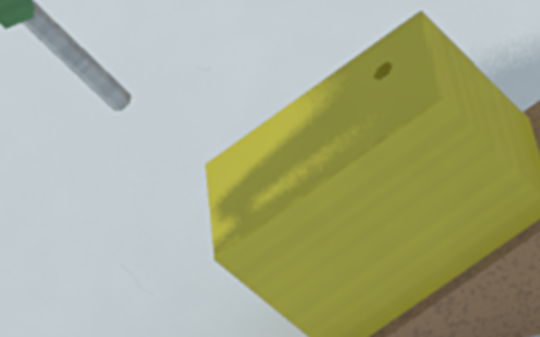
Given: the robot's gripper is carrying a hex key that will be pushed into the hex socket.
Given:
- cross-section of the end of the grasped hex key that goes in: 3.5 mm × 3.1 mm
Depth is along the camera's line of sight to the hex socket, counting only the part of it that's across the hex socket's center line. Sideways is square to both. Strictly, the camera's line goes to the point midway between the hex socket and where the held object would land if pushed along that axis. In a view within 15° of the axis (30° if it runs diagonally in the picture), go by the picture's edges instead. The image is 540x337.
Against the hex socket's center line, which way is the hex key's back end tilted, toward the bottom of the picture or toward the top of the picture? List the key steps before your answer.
Tip at x=123, y=103
10 mm back along its center line: x=78, y=60
If it were straight, that would be at x=74, y=62
The difference has a component of 3.9 px toward the top of the picture
At about 7.0 px/mm, that's 3.9 / 7.0 = 0.6 mm
Its back end leans asin(0.6 / 10) = 3° that way, so its tip points toward the bottom of the picture
Answer: Up
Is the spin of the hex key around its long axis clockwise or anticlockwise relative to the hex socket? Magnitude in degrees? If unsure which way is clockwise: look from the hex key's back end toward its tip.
Unclear from this view: probably between 6 deg anticlockwise and 40 deg anticlockwise. A closer look or another angle would help.
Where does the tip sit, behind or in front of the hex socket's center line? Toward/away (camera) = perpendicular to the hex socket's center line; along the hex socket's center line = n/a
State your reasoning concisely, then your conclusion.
Tip at x=123, y=103, hex socket at x=383, y=70
Gap along the axis ≈ 21.9 mm
Pushed straight in, it lands at x=224, y=189
Its miss has a component of 32.9 px away from the viewer
Scale that way ≈ 3.24 px/mm
Offset = 32.9 / 3.24 = 10.2 mm
Answer: Behind
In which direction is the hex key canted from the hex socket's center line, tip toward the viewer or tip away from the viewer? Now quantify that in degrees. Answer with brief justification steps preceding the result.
If it were straight, the hex key would be seen about 64° from end-on
It's seen about 62° from end-on
Its back end leans 64 - 62 = 2° toward the viewer, so its tip points away from the viewer
Answer: Away, 2 deg
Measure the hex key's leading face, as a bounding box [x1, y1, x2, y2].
[114, 95, 132, 111]
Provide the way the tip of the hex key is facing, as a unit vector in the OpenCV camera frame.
[0.44, 0.61, 0.66]
